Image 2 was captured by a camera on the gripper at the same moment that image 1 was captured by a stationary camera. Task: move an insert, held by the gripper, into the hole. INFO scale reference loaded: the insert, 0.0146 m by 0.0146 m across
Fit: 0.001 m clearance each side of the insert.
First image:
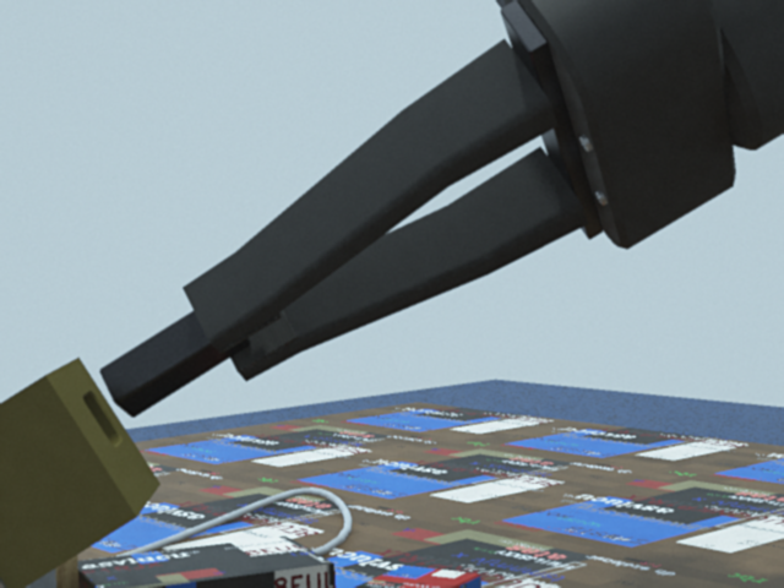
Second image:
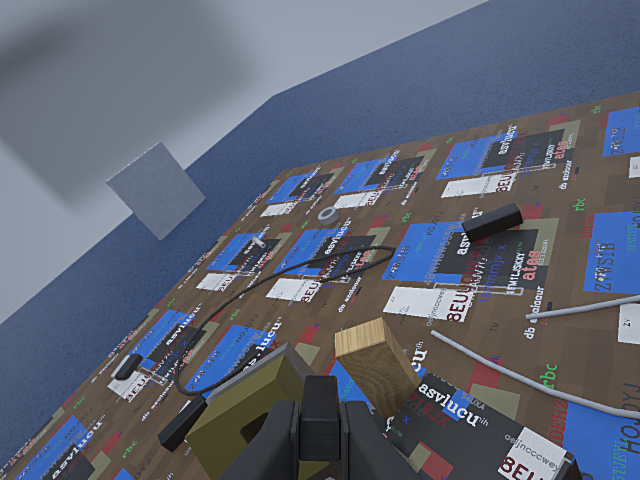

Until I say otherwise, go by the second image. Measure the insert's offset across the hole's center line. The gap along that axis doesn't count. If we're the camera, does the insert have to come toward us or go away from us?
away from us
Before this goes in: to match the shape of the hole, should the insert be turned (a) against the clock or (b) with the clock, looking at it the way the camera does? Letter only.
a
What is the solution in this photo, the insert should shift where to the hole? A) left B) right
A
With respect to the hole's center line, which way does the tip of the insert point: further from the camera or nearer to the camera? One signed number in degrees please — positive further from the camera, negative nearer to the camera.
0
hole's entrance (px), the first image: (103, 418)
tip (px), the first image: (115, 394)
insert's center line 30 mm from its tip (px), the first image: (196, 343)
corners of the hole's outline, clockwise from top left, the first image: (82, 398), (92, 391), (122, 438), (113, 446)
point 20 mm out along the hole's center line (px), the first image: (160, 382)
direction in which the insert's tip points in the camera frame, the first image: [-0.85, 0.53, 0.01]
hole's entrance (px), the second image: (263, 436)
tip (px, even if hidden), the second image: (321, 390)
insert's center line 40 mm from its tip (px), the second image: (319, 434)
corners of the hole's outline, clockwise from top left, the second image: (238, 430), (269, 411), (288, 441), (258, 461)
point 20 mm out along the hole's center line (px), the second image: (255, 461)
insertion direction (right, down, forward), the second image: [0.01, 0.02, 1.00]
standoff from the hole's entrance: 0 mm
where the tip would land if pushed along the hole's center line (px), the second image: (321, 390)
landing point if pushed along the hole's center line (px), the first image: (115, 394)
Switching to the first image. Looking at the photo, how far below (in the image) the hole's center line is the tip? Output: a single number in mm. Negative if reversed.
-4
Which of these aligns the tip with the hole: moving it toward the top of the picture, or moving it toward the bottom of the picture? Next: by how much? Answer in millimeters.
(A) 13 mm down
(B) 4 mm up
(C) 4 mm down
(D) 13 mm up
C
